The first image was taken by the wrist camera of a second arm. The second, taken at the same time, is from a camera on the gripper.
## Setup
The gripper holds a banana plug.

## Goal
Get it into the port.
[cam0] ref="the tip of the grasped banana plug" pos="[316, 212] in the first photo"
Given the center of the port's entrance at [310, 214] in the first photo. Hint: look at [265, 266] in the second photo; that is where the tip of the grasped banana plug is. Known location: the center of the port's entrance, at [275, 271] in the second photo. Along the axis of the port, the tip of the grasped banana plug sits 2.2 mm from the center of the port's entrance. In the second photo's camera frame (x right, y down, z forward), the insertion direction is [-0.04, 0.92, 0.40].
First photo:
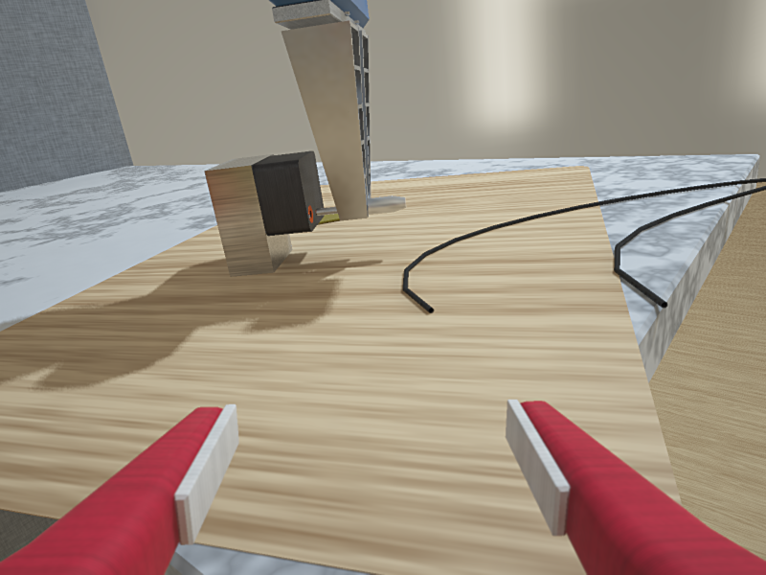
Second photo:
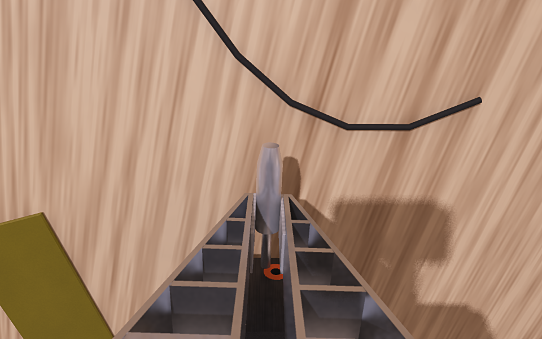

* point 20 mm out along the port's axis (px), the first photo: [345, 210]
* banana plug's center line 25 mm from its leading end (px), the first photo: [359, 207]
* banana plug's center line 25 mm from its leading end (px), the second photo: [267, 211]
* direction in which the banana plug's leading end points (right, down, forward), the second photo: [-0.04, 0.92, 0.40]
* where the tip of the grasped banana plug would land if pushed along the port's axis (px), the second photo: [265, 271]
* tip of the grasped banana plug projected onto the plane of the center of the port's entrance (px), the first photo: [312, 212]

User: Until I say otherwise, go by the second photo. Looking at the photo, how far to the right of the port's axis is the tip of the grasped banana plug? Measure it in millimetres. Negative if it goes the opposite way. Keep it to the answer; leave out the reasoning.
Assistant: -4.3

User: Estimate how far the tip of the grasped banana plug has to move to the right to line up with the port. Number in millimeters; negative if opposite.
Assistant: +4.3

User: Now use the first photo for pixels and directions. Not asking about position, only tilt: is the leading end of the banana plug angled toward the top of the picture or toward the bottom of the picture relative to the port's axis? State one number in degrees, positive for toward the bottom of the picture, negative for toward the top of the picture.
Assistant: 0
